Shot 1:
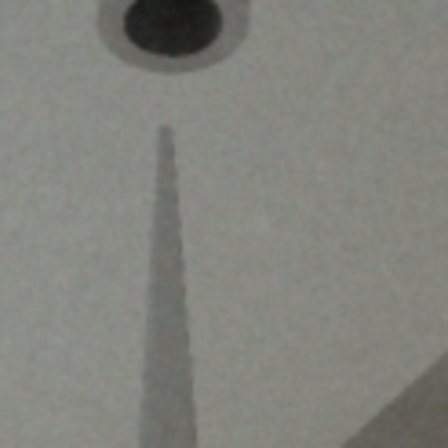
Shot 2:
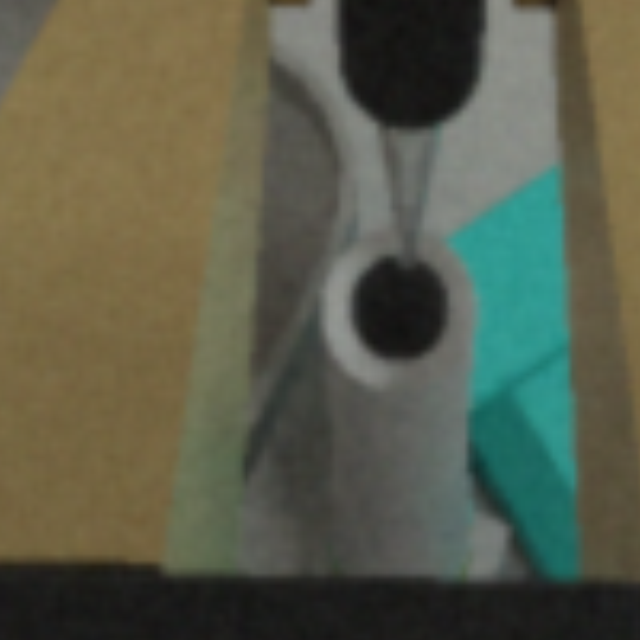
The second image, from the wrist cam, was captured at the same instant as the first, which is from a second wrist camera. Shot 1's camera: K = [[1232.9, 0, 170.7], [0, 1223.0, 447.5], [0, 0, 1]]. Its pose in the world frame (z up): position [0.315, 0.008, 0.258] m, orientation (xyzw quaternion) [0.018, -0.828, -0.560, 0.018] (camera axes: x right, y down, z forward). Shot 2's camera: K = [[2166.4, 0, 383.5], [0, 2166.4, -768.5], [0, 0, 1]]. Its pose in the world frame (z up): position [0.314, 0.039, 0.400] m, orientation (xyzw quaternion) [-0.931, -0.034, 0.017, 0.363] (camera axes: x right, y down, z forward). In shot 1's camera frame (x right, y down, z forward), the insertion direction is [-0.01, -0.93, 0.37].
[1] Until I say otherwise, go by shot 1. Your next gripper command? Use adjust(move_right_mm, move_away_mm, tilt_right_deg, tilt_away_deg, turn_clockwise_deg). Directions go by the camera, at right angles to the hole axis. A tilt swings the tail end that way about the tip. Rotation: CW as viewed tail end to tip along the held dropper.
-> adjust(0.8, -0.5, 0, 0, 0)
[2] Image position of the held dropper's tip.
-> (165, 130)
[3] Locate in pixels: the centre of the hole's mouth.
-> (173, 23)
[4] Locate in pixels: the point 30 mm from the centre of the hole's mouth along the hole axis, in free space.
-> (176, 293)
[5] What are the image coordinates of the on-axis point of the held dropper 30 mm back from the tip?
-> (167, 421)
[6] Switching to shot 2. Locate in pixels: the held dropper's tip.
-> (408, 261)
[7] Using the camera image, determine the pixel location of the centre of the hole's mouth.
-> (399, 307)
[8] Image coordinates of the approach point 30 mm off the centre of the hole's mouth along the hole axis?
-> (398, 199)
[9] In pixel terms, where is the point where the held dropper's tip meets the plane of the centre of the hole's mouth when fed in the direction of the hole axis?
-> (407, 302)
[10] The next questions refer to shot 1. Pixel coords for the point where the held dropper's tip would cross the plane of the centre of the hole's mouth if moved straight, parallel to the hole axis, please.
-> (164, 27)
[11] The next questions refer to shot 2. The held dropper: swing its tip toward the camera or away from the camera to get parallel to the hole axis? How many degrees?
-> 0°
